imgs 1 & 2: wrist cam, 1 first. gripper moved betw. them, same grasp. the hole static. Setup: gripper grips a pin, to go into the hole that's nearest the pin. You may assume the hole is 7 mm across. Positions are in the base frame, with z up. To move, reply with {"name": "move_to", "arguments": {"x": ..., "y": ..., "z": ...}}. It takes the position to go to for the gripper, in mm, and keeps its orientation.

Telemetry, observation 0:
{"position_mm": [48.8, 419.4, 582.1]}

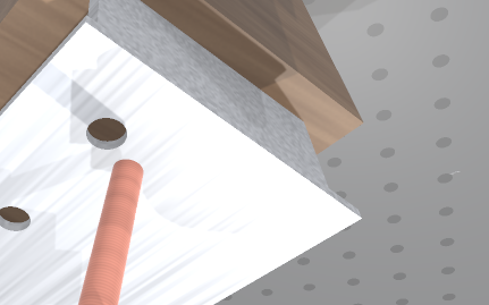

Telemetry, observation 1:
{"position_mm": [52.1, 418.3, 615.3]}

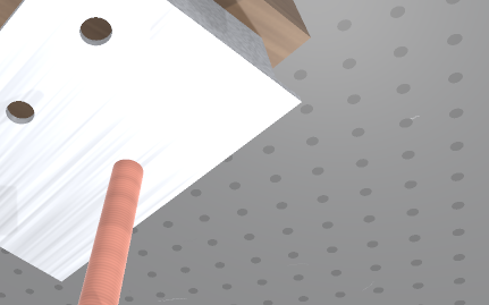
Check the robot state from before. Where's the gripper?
[52.1, 418.3, 615.3]
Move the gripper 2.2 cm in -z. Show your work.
Now at [52.1, 418.3, 615.3]
Move by [0.0, 0.0, -22.0]
x: 52.1 + 0.0 = 52.1
y: 418.3 + 0.0 = 418.3
z: 615.3 - 22.0 = 593.3
Answer: {"name": "move_to", "arguments": {"x": 52.1, "y": 418.3, "z": 593.3}}
